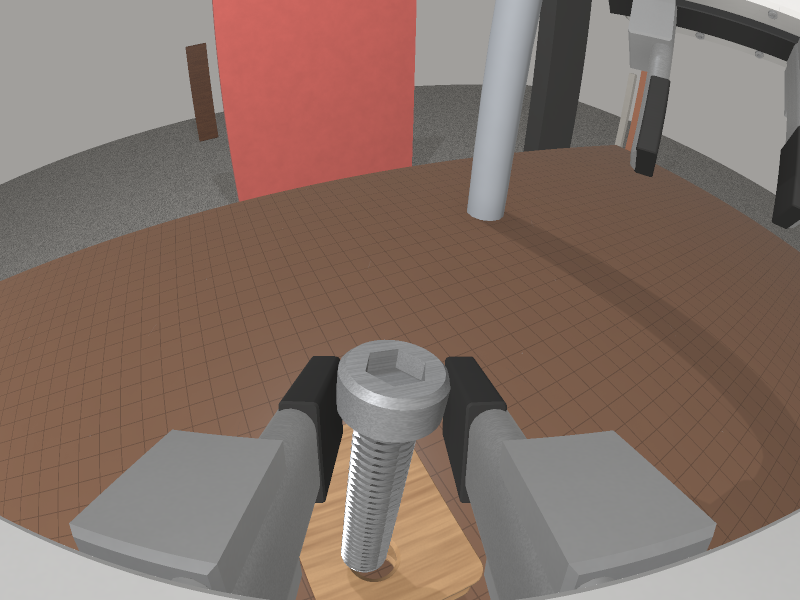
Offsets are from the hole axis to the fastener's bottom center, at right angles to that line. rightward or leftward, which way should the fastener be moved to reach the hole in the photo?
rightward
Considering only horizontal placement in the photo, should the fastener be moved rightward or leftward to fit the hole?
It should be moved rightward.
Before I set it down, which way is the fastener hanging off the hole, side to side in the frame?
Left
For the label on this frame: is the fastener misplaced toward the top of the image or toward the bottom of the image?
Bottom
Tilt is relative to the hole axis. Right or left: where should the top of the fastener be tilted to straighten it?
left
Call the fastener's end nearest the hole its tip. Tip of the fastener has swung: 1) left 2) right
1
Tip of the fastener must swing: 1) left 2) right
2
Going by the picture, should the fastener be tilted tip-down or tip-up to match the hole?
tip-up
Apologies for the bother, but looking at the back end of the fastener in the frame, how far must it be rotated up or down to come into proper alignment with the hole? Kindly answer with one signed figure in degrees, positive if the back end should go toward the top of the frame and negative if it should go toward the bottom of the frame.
-14°
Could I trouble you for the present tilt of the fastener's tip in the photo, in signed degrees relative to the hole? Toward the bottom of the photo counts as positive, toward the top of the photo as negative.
+14°
